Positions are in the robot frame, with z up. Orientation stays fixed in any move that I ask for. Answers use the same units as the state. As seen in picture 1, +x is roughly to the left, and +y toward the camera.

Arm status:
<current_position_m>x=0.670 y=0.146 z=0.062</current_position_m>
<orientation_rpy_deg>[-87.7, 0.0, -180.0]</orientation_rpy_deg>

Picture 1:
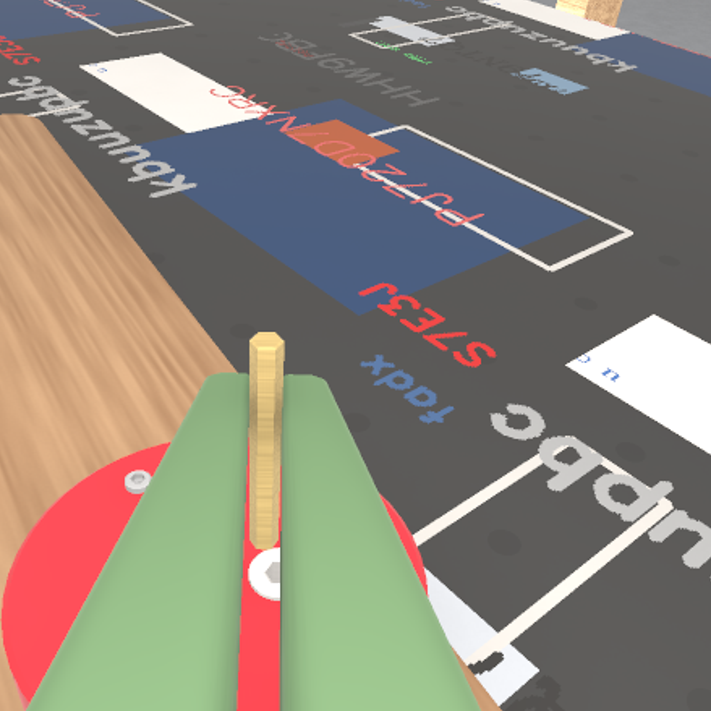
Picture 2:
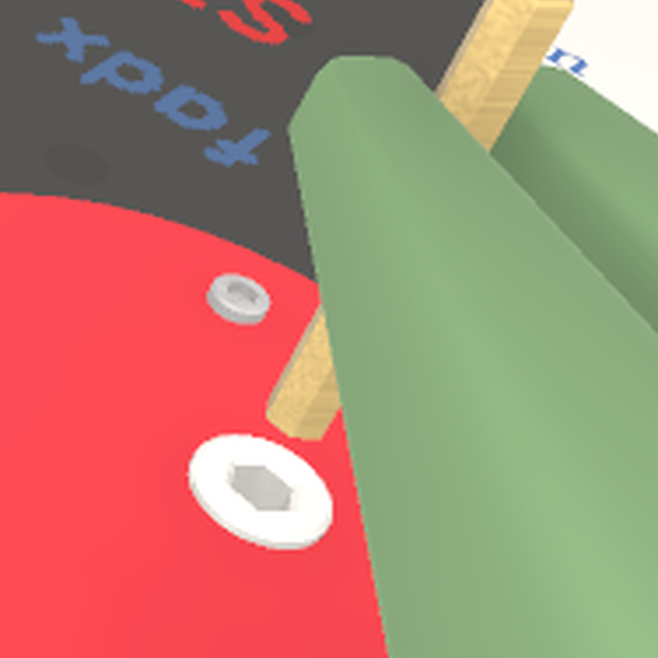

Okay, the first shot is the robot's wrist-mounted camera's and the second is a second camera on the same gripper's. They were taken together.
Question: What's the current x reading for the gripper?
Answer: 0.670 m
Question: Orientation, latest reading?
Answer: [-87.7, 0.0, -180.0]
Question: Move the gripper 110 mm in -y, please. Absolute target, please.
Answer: x=0.670 y=0.036 z=0.062
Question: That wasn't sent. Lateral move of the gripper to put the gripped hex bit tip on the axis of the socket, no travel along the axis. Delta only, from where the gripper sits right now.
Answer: x=-0.002 y=-0.002 z=0.000
